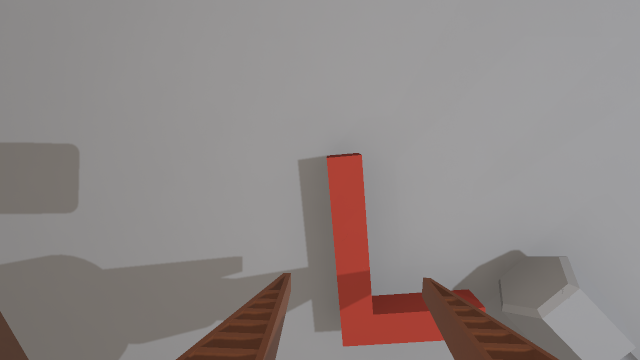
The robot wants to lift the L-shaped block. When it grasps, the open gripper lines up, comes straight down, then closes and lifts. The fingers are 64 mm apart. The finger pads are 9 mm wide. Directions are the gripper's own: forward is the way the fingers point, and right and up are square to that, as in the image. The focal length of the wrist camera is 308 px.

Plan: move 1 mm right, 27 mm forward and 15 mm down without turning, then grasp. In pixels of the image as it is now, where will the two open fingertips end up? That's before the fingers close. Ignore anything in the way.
[298, 284] and [408, 288]

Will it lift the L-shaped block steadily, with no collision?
Yes

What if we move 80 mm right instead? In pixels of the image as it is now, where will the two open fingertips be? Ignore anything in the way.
[454, 287] and [590, 292]

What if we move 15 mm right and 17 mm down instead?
[320, 314] and [450, 319]
